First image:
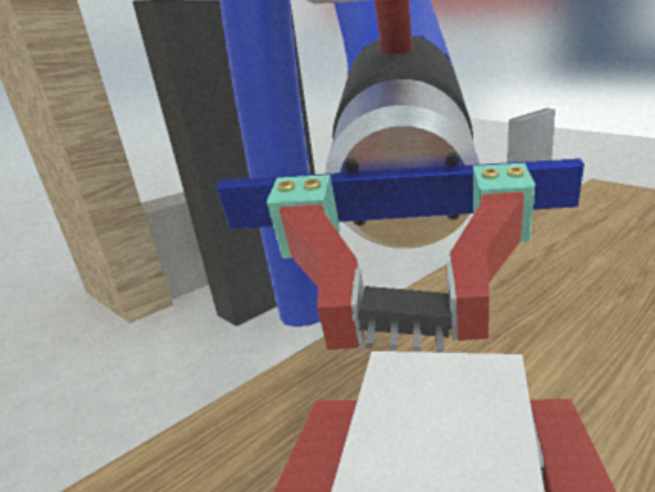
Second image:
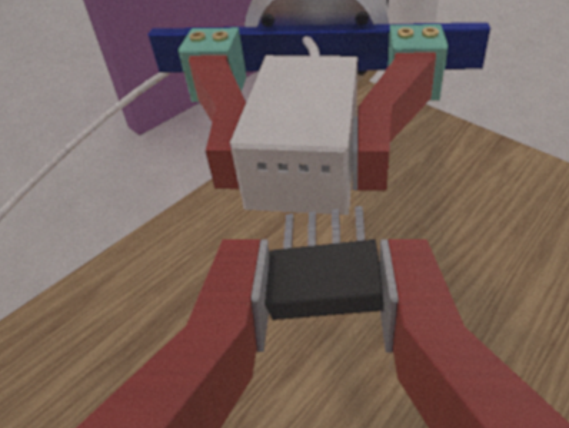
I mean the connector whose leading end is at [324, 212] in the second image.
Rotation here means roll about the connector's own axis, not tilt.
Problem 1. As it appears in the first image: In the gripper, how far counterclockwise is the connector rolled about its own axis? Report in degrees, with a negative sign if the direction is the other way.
-10
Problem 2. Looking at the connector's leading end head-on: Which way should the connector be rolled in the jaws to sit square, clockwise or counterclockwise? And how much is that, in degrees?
counterclockwise, 10°
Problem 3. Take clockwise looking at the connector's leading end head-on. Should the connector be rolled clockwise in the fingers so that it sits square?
no
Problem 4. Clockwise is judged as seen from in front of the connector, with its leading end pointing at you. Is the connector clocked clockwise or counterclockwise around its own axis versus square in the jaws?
clockwise
